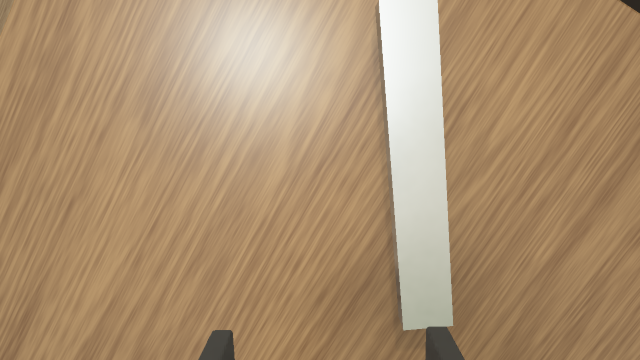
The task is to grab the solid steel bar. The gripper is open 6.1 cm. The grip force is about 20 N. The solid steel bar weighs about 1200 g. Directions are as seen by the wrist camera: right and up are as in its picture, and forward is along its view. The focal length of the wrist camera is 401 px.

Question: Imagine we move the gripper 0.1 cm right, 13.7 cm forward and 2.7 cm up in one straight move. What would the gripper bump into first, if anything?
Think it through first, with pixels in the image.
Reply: Path of the gripper's tip: (329, 358) to (326, 226)
Height above the table: 16.7 cm to 2.8 cm
Nothing is in the way.
Answer: Nothing
